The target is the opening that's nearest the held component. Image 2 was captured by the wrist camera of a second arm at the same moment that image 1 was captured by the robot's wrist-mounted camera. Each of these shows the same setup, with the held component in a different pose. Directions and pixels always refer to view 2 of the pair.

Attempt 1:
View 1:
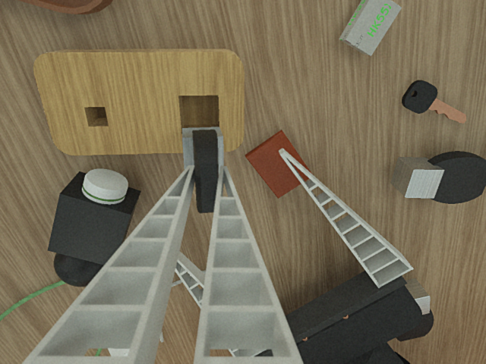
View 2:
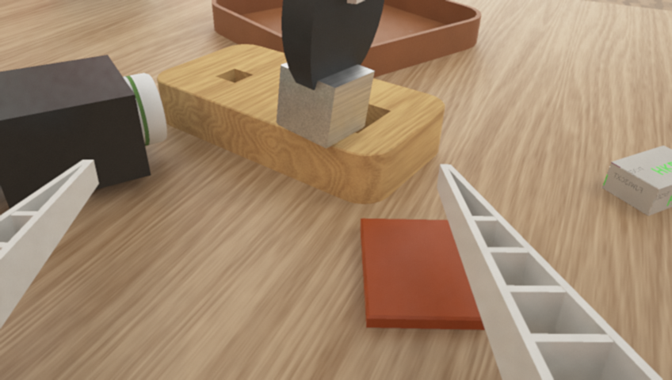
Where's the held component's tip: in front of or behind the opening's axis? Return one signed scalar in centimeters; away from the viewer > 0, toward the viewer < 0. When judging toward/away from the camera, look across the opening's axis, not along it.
-1.40
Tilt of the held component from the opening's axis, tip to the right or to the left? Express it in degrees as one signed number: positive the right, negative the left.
-6
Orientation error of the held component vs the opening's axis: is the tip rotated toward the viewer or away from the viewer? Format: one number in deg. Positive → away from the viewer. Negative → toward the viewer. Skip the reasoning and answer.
0
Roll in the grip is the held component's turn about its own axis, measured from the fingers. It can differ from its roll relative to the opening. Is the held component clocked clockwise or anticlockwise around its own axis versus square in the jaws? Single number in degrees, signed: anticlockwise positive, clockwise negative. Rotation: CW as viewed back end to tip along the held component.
0
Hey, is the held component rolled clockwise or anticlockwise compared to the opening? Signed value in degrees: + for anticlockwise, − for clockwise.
-1

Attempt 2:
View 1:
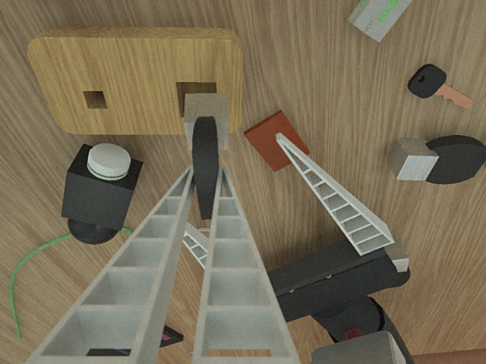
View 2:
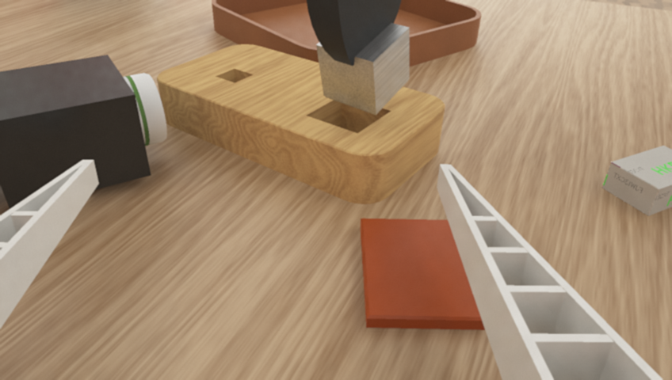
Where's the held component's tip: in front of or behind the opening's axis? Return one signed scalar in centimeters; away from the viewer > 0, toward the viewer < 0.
-0.23
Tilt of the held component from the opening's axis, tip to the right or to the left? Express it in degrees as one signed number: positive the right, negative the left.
6
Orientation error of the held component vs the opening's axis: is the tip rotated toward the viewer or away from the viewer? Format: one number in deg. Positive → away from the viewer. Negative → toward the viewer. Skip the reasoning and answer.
14
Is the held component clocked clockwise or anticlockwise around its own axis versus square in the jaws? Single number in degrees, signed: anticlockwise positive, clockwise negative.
-1
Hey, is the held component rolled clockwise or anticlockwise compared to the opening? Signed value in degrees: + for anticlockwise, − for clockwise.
0

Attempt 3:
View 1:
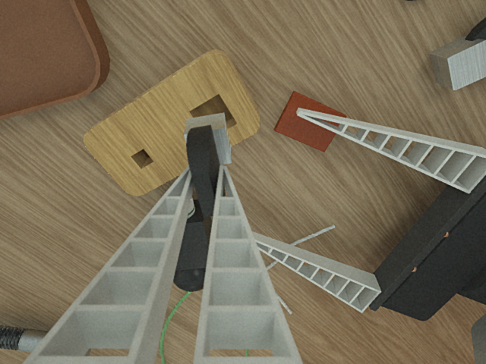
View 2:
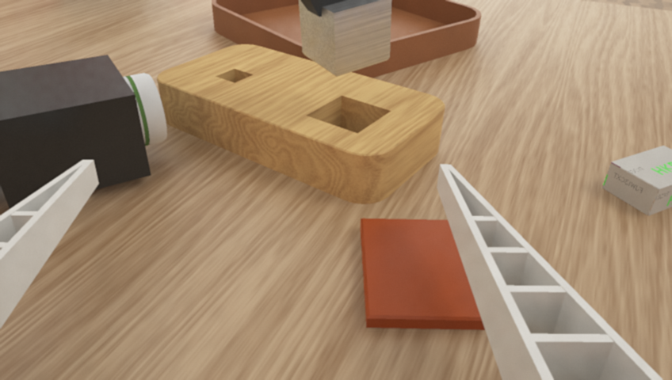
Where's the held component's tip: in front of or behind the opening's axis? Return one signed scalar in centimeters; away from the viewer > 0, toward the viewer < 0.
0.01
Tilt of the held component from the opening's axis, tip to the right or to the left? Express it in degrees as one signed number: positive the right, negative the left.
3
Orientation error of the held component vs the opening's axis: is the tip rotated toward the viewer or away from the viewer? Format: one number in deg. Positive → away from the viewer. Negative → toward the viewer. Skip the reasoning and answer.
5
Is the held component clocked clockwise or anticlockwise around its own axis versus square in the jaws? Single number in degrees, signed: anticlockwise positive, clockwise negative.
10
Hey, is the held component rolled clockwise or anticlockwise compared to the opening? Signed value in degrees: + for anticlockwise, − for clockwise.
-21
